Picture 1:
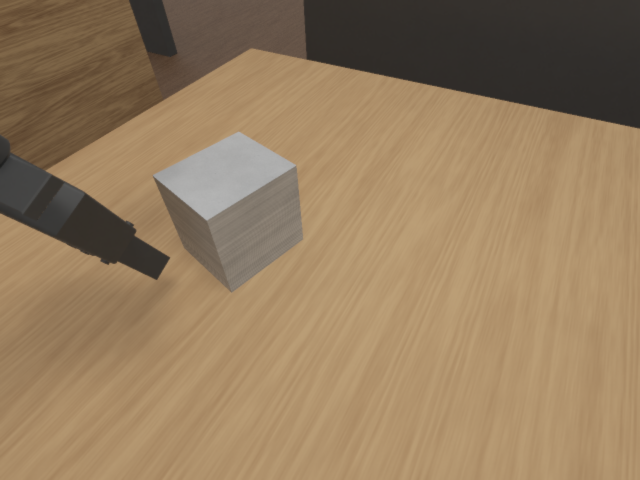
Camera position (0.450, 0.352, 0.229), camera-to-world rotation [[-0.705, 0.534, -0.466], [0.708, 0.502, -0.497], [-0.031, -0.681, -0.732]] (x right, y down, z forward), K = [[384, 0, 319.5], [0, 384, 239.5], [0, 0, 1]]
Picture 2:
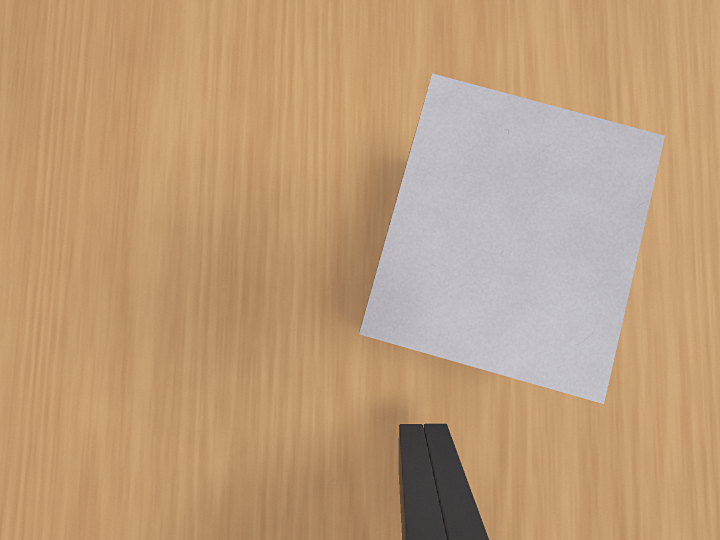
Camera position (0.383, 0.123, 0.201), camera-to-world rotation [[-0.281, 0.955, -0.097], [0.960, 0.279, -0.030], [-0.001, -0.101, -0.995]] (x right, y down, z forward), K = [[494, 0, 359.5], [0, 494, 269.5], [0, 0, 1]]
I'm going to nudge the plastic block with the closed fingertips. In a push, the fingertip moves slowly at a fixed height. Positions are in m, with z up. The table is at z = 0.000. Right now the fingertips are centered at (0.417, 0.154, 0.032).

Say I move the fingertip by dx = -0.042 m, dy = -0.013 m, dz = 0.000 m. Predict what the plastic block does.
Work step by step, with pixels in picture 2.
The push goes from (422, 446) to (418, 313).
In picture 2, it goes mostly up.
The center of mass is at (480, 252).
The push's line passes left of the center of mass.
Pushing up, left of the center of mass, turns it clockwise.
Answer: It slides, and turns clockwise by about 10° (seen from above).

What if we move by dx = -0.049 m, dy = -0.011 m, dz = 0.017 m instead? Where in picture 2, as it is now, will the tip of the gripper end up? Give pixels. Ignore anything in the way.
(437, 290)
